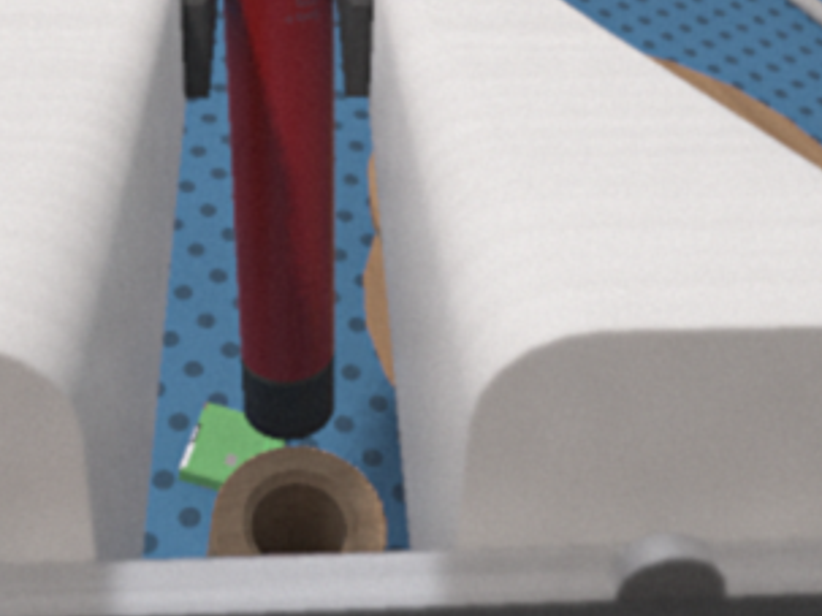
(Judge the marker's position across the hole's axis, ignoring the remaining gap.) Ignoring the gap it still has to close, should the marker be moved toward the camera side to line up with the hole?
Yes

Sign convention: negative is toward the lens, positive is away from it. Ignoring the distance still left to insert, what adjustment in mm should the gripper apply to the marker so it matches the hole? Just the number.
-10

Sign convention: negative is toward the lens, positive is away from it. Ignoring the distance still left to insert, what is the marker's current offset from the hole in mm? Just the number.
10

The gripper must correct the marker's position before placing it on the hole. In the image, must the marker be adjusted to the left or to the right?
To the right

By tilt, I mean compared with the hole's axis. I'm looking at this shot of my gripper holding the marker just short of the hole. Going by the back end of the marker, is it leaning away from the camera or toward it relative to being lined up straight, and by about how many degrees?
Away from the camera, 5°

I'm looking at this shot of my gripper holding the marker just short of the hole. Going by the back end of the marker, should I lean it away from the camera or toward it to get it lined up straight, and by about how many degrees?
Toward the camera, 5°

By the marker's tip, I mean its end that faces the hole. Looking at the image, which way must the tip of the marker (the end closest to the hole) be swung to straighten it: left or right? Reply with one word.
left
